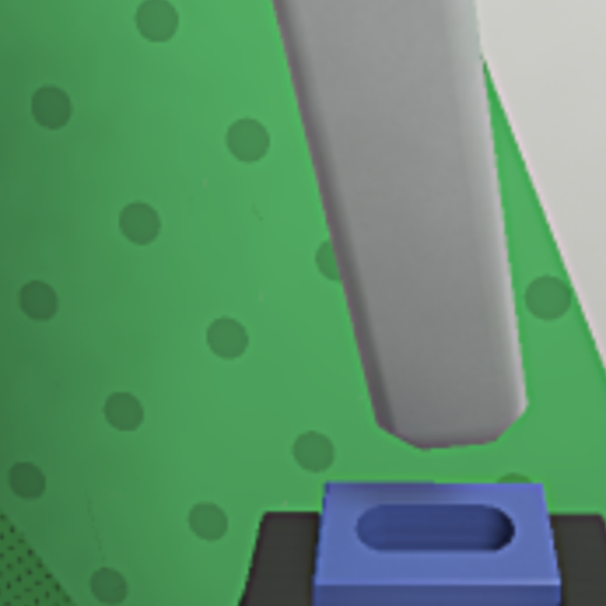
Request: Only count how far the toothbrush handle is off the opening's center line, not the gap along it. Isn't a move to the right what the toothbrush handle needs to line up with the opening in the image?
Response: No

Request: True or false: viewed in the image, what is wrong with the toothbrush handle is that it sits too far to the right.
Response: True

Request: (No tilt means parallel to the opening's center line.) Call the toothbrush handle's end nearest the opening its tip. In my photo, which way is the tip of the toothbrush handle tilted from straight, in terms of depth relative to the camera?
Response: Away from the camera

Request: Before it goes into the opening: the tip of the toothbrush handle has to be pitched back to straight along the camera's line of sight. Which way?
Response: Toward the lens

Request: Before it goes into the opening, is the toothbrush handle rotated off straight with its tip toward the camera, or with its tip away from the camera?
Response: It's rotated with its tip away from the camera.

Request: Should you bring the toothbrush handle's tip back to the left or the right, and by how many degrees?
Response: The left, 9°
